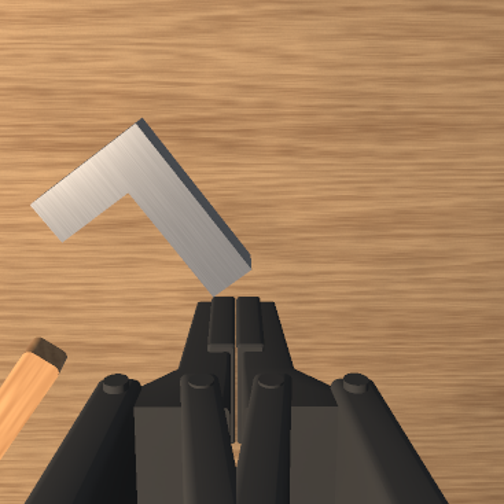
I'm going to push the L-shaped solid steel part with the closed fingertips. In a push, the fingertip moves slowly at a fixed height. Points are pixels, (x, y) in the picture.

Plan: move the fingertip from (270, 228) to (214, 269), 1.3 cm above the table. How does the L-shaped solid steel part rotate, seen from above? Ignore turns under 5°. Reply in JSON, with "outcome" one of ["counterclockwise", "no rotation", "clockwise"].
{"outcome": "clockwise"}
